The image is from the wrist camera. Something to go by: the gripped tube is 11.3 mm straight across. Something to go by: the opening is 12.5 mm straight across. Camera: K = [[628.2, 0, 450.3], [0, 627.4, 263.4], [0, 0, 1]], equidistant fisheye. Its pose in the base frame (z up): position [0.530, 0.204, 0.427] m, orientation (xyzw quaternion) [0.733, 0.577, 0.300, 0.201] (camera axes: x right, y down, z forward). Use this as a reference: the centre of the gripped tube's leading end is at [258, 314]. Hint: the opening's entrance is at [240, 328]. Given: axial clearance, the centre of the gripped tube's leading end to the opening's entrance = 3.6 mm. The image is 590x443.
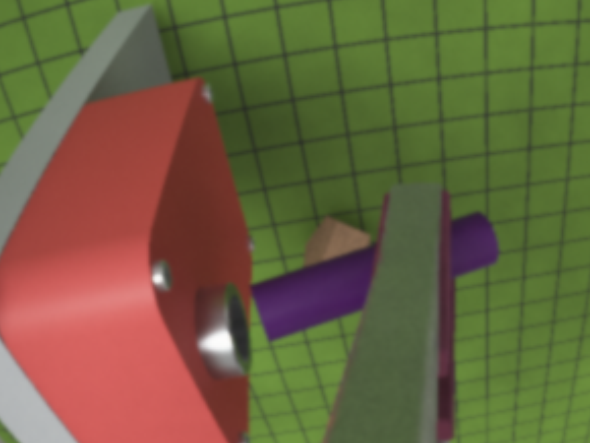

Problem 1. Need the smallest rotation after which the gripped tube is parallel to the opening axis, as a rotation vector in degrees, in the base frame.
[14, -2, 1]
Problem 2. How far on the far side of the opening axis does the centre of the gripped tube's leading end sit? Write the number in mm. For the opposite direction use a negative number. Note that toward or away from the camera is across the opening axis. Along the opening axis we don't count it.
2
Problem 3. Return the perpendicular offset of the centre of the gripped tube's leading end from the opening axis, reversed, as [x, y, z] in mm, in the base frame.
[0.0, 0.0, 2.9]
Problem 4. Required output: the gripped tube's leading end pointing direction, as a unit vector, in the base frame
[-0.12, -0.96, 0.24]
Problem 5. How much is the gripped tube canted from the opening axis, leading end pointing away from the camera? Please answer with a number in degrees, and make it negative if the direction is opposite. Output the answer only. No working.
-10
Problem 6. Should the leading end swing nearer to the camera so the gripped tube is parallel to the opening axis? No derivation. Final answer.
no
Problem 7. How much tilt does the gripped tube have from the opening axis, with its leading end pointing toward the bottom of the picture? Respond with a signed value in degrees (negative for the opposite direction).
9
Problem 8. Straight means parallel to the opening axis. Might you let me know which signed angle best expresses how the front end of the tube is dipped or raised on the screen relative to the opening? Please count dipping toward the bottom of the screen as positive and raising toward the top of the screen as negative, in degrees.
+9°
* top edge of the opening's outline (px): [234, 294]
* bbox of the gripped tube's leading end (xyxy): [249, 285, 268, 342]
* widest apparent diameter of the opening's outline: 68 px
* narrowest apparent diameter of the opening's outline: 15 px
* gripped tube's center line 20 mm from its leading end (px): [359, 280]
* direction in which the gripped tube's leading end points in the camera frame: [-0.90, 0.31, -0.30]
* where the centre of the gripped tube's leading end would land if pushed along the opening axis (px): [240, 317]
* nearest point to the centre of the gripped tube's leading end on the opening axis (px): [258, 325]
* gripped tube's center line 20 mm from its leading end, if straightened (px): [364, 295]
